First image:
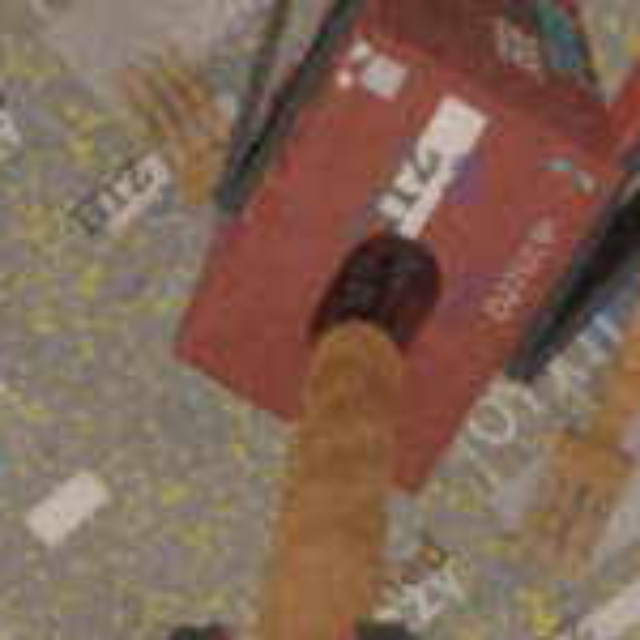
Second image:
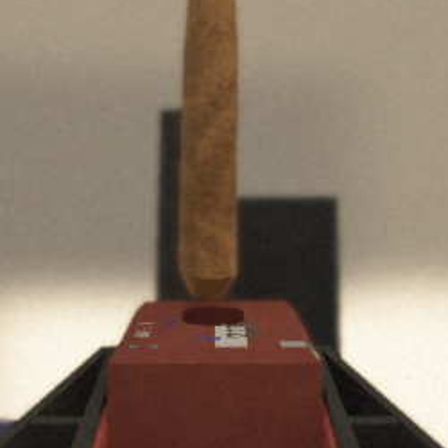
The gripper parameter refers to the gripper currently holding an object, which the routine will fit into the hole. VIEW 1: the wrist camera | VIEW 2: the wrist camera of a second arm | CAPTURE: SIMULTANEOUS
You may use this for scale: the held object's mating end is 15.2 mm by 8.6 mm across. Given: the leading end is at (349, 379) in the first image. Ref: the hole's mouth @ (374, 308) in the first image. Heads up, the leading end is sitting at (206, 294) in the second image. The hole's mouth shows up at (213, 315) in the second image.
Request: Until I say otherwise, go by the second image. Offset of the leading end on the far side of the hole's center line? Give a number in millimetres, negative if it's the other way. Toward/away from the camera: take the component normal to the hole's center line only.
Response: 6.9
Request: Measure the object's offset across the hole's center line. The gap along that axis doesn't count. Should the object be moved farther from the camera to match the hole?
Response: No
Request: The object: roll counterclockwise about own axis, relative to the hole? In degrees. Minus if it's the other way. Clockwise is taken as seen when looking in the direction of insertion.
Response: 15.3
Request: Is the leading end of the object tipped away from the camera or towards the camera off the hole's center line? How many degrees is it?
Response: Away, 1.4 degrees
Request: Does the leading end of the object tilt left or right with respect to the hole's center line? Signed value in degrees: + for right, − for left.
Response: -0.9
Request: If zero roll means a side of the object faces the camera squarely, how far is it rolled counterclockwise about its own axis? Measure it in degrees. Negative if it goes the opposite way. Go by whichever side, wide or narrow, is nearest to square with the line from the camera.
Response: 14.9
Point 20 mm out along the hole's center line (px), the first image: (365, 392)
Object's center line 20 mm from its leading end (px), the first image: (338, 465)
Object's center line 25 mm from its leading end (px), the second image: (208, 151)
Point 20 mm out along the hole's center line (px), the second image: (213, 194)
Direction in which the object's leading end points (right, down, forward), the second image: [-0.02, 0.99, -0.14]
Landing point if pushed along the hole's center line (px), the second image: (206, 308)
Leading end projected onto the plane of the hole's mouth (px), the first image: (350, 369)
